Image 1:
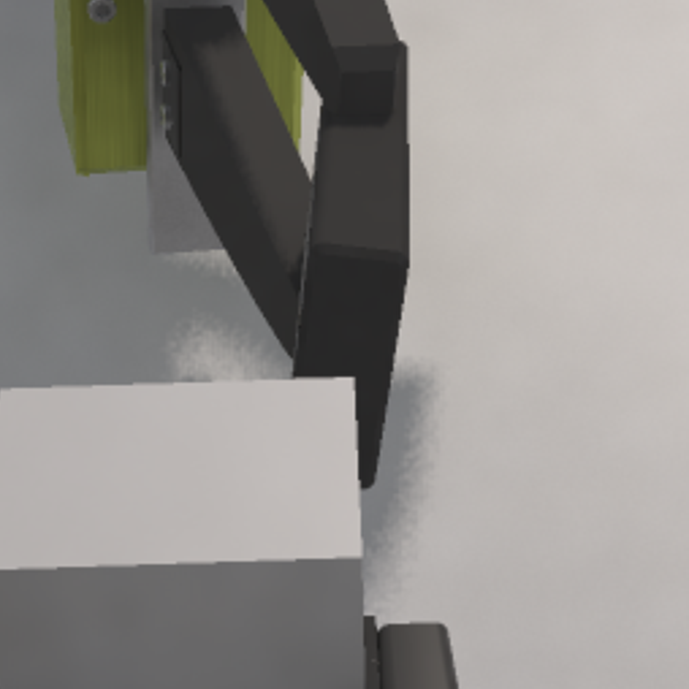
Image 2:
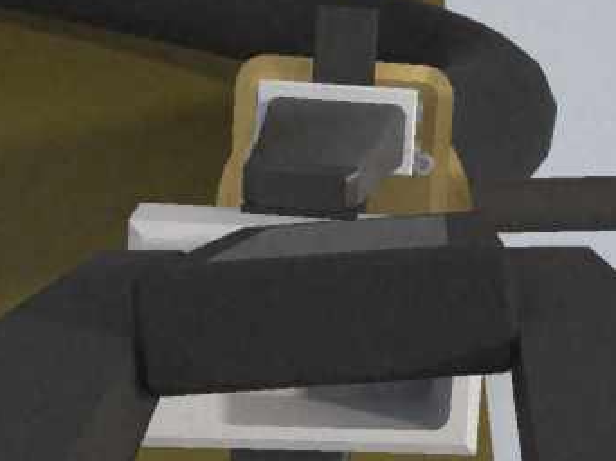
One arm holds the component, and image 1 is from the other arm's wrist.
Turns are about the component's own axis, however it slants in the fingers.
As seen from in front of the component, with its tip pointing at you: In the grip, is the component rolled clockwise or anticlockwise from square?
Clockwise
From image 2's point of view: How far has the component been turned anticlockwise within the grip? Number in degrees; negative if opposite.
+3
